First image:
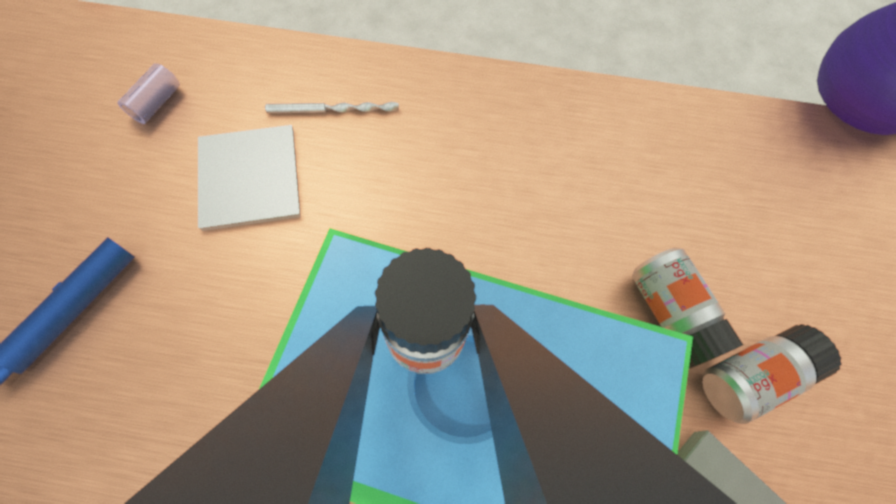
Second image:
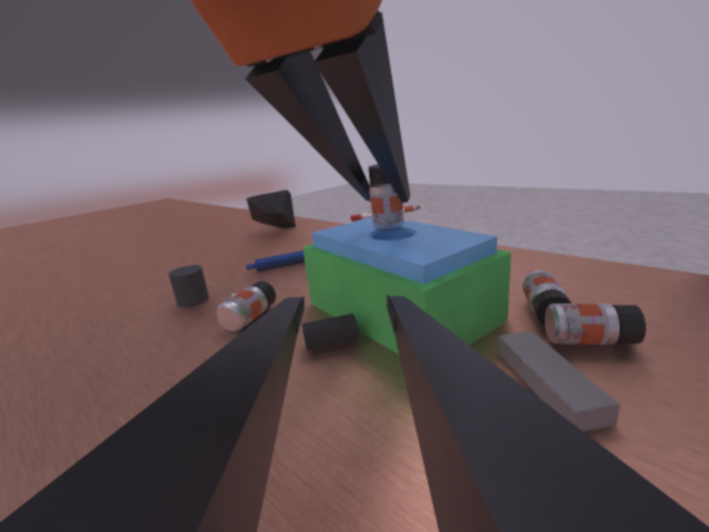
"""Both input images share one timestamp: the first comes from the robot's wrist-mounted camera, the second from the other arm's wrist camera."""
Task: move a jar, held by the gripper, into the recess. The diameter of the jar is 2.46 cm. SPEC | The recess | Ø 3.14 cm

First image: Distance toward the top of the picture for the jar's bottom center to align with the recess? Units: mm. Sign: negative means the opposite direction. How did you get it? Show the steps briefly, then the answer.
Bottom at [425, 335], recess at [464, 383]
Gap along the axis ≈ 0.5 mm
Pushed straight in, it lands at [425, 336]
Its miss has a component of 47.0 px toward the top of the picture
Scale that way ≈ 3.2 px/mm
Offset = 47.0 / 3.2 = 14.7 mm
Answer: -14.7
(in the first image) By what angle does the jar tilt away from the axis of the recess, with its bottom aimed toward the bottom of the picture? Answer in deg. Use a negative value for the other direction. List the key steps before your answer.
Bottom at [425, 335]
30 mm back along its center line: [425, 312]
If it were straight, that would be at [425, 308]
The difference has a component of 4.1 px toward the bottom of the picture
At about 3.69 px/mm, that's 4.1 / 3.69 = 1.1 mm
Its upper end leans asin(1.1 / 30) = 2° that way, so its bottom points toward the top of the picture
Answer: -2
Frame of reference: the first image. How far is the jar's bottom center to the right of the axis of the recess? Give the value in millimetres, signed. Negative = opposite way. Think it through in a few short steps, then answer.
Bottom at [425, 335], recess at [464, 383]
Gap along the axis ≈ 0.5 mm
Pushed straight in, it lands at [425, 336]
Its miss has a component of 39.1 px to the left
Scale that way ≈ 3.2 px/mm
Offset = 39.1 / 3.2 = 12.2 mm
Answer: -12.2
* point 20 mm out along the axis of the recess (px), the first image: [470, 372]
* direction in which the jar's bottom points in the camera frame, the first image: [-0.02, 0.33, 0.94]
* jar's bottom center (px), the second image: [388, 226]
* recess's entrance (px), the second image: [392, 233]
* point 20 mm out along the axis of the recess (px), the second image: [391, 206]
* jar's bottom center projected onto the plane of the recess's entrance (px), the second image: [388, 227]
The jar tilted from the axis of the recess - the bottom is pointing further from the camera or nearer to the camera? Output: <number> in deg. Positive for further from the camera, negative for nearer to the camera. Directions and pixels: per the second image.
2
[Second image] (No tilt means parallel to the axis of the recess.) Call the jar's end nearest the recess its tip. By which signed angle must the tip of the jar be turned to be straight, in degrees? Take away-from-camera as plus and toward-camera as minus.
-2°
